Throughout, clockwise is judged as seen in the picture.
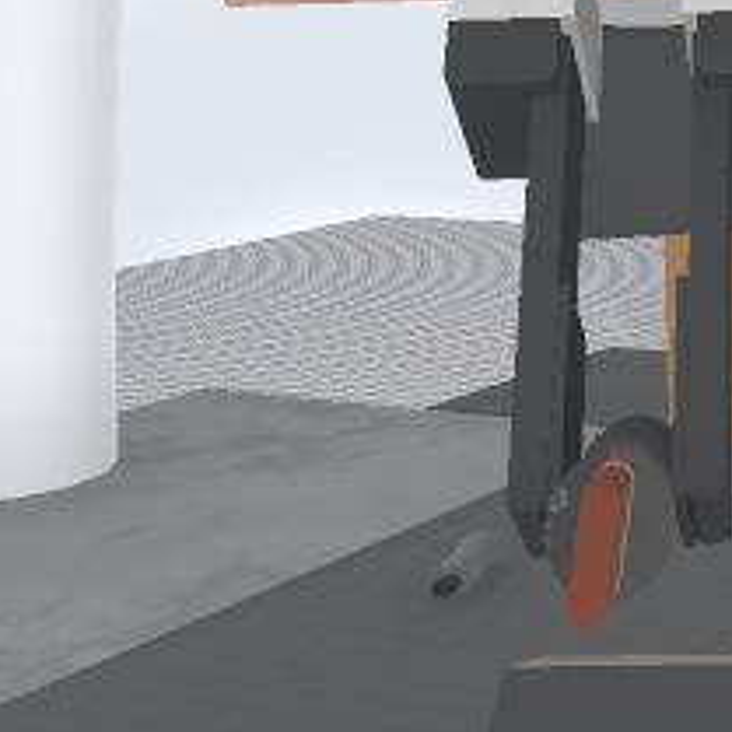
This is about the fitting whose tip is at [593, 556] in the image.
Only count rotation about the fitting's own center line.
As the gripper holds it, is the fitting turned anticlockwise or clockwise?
Clockwise

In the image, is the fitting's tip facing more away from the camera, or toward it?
Toward
